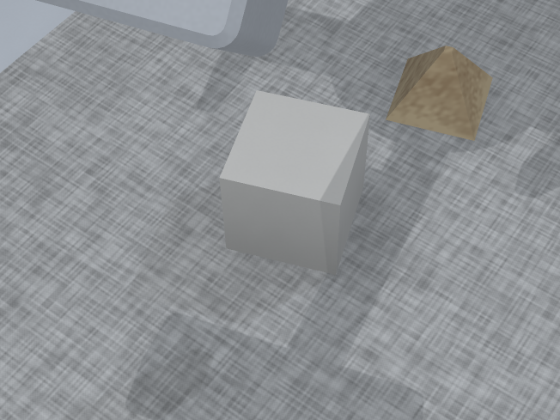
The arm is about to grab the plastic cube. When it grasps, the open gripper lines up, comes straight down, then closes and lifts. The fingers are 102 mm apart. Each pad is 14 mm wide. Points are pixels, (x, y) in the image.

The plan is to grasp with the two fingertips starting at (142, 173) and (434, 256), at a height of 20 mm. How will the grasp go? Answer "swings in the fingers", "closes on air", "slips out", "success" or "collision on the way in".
success
